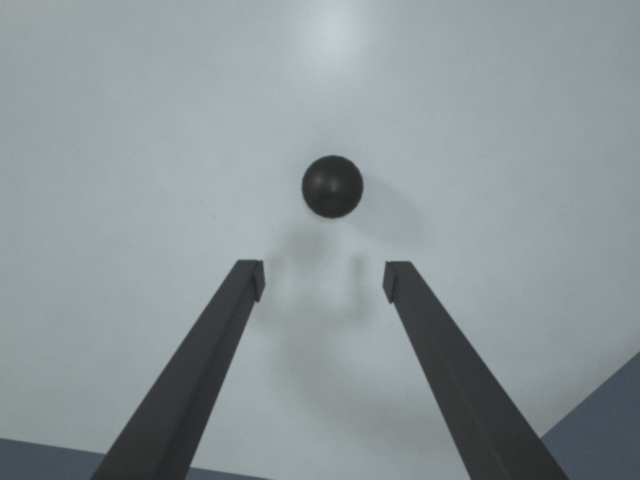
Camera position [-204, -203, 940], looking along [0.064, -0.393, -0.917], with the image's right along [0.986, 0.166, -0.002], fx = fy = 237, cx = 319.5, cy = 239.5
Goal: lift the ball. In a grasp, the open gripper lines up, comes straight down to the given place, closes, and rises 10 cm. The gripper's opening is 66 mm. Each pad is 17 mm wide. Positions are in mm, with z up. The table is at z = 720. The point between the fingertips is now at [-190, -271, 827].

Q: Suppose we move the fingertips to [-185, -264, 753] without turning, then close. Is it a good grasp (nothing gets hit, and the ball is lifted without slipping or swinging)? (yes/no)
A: no

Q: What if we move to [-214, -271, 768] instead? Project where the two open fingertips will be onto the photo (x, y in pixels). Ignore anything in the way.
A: [250, 228] and [335, 229]

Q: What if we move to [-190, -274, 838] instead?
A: [259, 288] and [386, 289]

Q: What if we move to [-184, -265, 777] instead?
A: [288, 231] and [377, 232]
